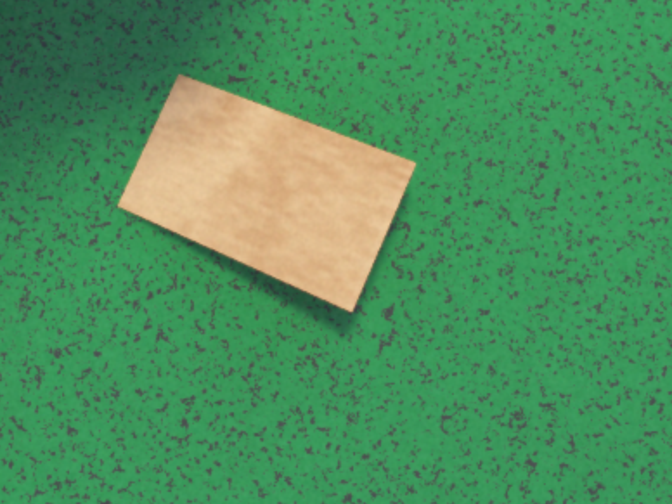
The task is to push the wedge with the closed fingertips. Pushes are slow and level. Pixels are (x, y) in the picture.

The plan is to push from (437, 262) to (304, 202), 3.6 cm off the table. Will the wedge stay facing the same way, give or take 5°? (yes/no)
yes

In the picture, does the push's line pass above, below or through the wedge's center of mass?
Through it

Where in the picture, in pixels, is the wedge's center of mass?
(294, 202)

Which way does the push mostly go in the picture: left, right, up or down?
left
